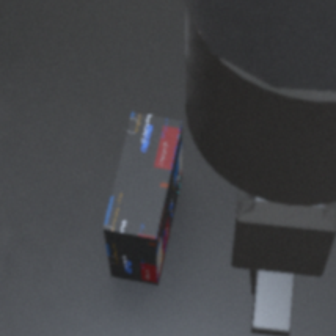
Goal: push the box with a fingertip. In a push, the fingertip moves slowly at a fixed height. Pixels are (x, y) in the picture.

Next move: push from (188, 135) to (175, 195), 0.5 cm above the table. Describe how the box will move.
It slides, and turns clockwise by about 10° (seen from above).
